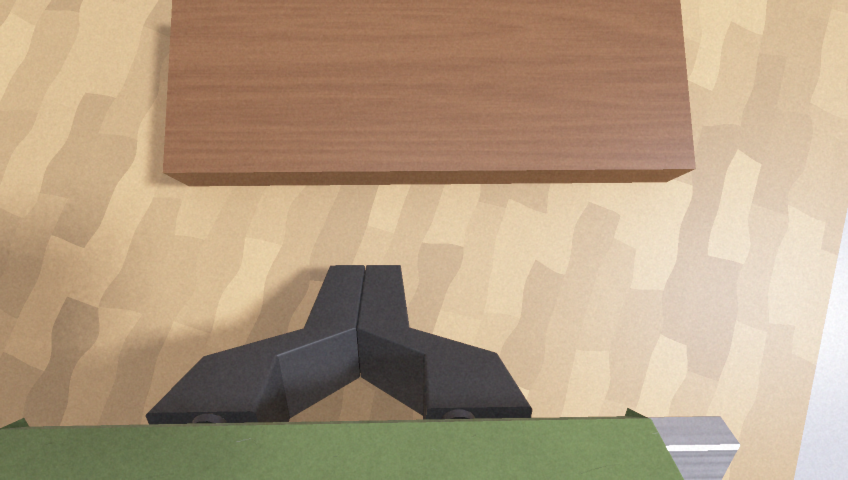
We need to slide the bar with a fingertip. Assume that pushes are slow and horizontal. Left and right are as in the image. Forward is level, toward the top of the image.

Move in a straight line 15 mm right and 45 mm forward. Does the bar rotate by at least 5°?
No
